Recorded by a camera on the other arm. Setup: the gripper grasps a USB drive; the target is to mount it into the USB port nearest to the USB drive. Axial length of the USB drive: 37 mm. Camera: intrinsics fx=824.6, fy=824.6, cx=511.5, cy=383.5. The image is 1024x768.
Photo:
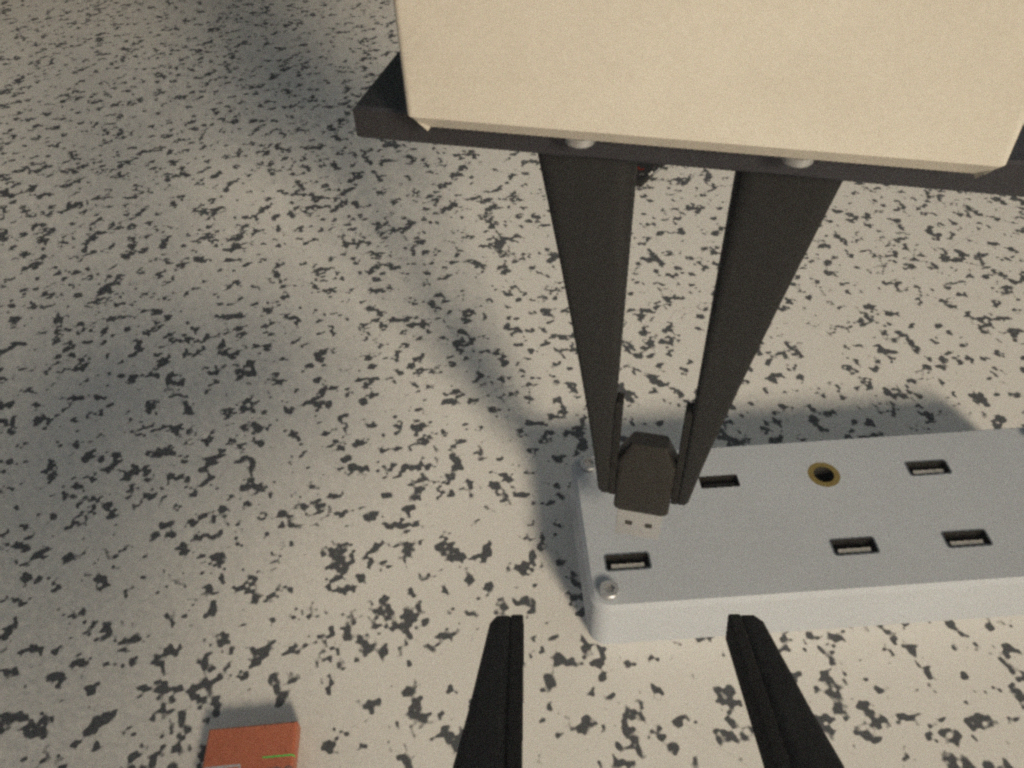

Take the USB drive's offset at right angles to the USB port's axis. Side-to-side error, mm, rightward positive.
1.7 mm
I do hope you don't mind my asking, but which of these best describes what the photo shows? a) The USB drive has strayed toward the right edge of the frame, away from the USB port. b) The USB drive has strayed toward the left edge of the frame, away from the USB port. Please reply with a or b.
a
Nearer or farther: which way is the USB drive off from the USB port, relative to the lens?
Nearer
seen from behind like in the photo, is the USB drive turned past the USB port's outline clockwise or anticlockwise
clockwise
